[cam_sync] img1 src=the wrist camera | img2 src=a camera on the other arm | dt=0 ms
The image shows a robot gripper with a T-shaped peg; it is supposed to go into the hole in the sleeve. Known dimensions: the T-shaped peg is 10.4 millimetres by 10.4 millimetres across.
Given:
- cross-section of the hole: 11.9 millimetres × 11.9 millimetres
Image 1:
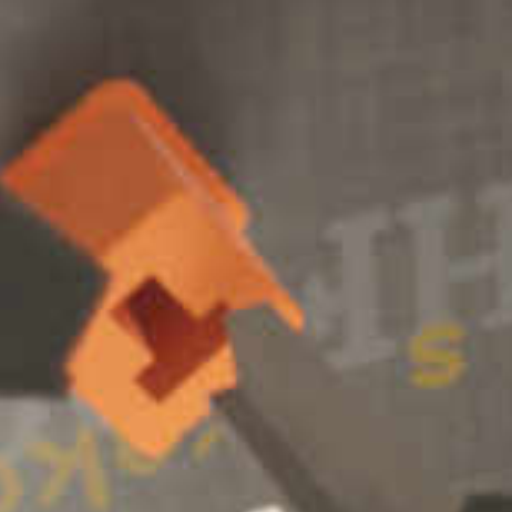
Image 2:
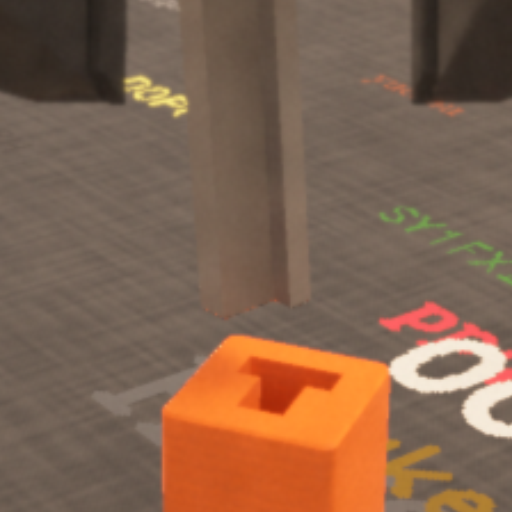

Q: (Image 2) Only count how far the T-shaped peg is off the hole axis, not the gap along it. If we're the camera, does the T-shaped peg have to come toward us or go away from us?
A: toward us
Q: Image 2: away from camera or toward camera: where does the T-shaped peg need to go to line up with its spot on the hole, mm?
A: toward camera, 5 mm
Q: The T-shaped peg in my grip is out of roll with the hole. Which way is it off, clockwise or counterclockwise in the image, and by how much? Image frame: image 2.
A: Clockwise, by 29.7°.
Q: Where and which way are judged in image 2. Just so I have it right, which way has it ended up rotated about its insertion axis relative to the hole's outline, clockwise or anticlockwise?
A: Clockwise
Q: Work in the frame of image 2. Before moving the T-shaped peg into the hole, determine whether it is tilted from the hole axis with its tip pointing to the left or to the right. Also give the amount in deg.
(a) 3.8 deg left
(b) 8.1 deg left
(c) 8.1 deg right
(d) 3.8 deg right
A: d
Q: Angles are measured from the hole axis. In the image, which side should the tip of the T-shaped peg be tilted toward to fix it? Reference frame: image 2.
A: Left
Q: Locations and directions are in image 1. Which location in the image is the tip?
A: [252, 354]
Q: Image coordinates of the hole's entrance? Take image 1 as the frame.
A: [166, 330]
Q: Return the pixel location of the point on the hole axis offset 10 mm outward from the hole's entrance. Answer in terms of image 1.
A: [195, 379]
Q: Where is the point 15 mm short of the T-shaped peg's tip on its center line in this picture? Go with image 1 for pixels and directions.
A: [316, 427]
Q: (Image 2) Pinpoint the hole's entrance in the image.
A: [278, 387]
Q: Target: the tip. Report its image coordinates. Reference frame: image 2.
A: [248, 302]
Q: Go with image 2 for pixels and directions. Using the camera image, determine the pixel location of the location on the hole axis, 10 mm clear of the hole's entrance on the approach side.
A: [280, 310]
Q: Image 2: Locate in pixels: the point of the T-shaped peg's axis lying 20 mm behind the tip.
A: [237, 141]
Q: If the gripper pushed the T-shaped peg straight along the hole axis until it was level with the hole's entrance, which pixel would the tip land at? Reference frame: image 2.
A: [247, 367]
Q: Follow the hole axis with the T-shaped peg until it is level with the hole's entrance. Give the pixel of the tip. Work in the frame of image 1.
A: [225, 313]
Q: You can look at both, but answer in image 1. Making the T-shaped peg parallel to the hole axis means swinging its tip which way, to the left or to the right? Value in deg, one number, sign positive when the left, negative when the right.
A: -4.1
